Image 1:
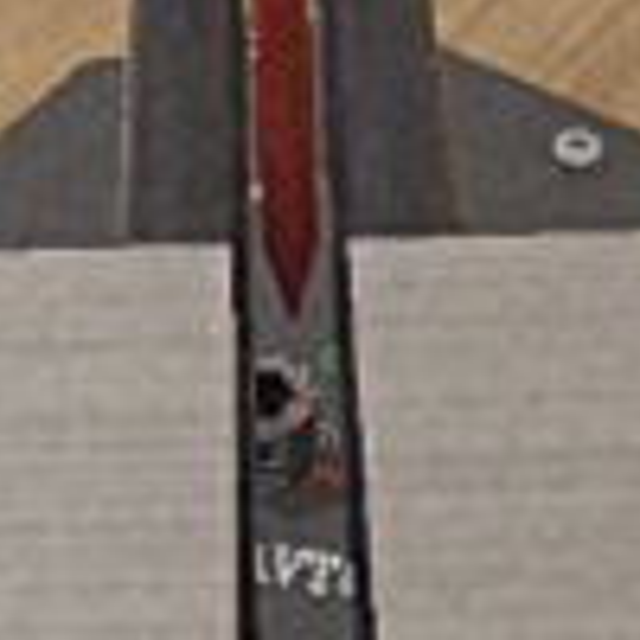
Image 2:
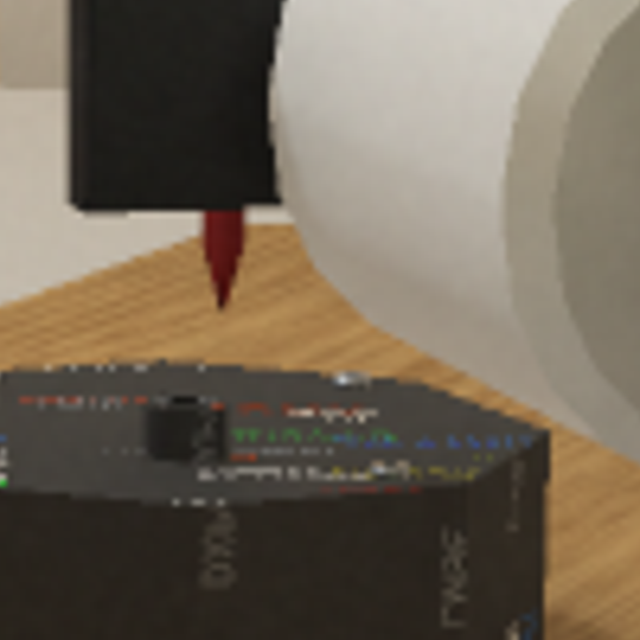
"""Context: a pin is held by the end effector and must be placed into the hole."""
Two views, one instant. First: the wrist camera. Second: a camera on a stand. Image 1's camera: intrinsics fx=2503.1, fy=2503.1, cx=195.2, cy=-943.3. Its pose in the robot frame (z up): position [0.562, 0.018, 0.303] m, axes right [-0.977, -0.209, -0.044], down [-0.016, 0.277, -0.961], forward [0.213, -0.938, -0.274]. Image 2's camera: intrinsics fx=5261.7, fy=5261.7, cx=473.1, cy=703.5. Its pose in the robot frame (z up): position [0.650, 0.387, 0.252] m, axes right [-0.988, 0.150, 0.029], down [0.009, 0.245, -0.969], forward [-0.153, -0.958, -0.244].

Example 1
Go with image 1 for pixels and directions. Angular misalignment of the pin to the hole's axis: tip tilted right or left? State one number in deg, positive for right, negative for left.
0
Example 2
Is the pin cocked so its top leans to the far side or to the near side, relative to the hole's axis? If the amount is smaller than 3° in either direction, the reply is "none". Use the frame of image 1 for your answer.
none
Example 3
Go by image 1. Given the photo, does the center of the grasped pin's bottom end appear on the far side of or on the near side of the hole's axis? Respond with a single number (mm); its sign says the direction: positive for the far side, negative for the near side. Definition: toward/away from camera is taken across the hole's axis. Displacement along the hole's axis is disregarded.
-3
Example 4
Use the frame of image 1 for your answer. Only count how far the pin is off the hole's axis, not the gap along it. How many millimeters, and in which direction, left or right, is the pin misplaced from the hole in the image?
3 mm, right
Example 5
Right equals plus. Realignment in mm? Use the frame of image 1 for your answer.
-3 mm
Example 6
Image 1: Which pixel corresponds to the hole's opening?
[261, 393]
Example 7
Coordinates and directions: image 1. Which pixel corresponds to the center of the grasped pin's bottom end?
[293, 316]
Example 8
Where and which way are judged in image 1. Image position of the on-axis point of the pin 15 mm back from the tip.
[286, 149]
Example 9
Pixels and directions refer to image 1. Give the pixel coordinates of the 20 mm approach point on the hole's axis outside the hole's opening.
[251, 177]
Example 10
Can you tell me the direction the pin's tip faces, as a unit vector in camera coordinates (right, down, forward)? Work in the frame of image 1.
[0.04, 0.96, 0.27]
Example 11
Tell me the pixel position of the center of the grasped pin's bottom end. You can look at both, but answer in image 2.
[222, 309]
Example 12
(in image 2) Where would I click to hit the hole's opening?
[185, 402]
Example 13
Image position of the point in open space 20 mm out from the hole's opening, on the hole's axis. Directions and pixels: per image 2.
[188, 207]
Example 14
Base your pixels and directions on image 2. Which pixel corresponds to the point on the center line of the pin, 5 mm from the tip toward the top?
[223, 259]
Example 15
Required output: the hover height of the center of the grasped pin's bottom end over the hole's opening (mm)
10
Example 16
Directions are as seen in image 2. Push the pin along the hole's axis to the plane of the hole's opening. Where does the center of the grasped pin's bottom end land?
[220, 407]
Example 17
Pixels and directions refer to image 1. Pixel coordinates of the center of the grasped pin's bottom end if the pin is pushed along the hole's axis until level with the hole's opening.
[297, 424]
